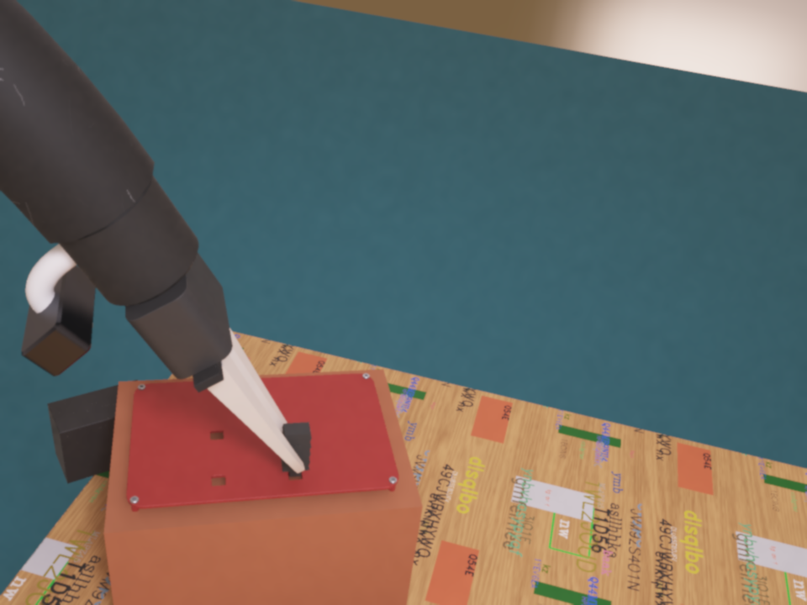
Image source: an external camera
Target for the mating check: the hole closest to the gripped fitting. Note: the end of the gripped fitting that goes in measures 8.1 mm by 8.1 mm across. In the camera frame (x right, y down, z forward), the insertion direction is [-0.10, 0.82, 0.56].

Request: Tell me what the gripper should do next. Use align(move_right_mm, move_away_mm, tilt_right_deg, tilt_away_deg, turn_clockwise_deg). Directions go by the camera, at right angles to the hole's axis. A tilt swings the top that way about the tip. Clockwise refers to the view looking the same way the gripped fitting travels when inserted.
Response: align(0.3, -0.1, 0, 1, 0)
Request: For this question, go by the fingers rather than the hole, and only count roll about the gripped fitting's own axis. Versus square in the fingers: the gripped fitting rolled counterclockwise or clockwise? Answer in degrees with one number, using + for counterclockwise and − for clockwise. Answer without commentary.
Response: -3.7
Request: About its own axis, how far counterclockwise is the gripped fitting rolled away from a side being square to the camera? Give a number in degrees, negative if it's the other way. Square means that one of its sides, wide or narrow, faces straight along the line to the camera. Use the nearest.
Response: 7.7
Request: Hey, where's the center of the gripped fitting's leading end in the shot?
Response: (294, 472)
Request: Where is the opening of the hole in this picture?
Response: (295, 474)
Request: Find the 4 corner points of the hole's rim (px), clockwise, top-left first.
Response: (287, 470), (301, 469), (302, 479), (289, 480)
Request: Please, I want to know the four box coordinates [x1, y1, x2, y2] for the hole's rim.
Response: [287, 469, 302, 480]
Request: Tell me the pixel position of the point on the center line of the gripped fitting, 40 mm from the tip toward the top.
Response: (297, 429)
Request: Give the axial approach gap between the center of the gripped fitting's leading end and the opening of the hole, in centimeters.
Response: 0.2 cm
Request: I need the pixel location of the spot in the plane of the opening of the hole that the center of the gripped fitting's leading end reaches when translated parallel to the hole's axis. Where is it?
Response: (294, 474)
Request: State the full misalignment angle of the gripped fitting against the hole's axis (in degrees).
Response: 0.7°
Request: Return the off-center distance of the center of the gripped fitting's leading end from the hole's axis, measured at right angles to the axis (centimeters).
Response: 0.0 cm
